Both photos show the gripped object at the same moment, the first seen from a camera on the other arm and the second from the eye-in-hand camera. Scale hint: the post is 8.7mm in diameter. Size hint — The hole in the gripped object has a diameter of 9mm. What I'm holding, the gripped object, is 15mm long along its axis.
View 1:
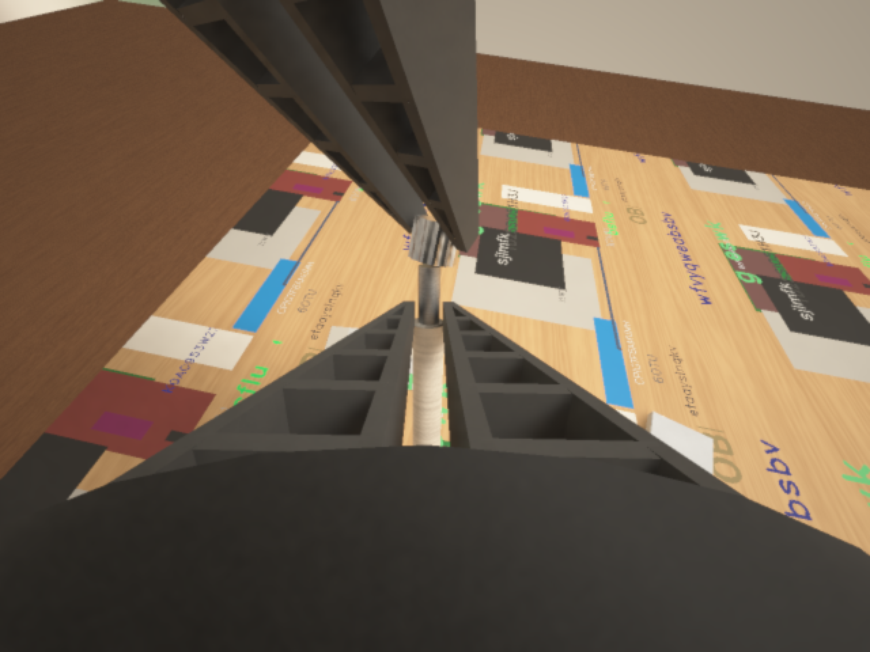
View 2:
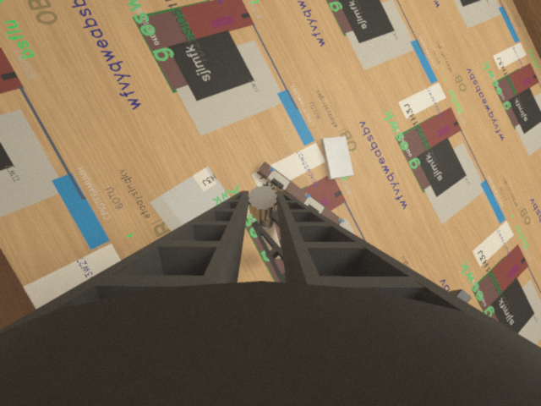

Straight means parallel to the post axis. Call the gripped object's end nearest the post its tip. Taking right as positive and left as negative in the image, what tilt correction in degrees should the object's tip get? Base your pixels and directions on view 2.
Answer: 9.8°
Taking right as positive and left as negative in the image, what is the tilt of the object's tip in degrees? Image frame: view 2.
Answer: -9.8°
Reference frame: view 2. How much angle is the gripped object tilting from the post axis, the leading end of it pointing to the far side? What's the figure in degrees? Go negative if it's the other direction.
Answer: -2.3
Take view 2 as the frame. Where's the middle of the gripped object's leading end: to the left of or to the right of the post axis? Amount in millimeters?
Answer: Right, 1 mm
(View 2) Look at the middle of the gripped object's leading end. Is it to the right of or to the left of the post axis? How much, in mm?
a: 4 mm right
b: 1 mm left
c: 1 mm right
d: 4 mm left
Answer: c
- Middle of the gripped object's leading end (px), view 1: (432, 260)
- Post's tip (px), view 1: (429, 265)
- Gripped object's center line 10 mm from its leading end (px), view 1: (437, 233)
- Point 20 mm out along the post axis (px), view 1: (430, 210)
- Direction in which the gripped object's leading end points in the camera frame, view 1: [-0.19, 0.91, 0.38]
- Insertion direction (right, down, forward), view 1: [-0.02, 0.93, 0.36]
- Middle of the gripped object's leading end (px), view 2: (262, 209)
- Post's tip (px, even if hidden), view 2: (260, 209)
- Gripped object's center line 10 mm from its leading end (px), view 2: (262, 201)
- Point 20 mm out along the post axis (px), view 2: (255, 196)
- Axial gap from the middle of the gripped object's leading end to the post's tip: 2 mm
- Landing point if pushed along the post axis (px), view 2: (263, 210)
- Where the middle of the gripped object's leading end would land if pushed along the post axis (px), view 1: (431, 266)
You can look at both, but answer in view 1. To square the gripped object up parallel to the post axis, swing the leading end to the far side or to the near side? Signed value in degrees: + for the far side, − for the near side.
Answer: -1.4
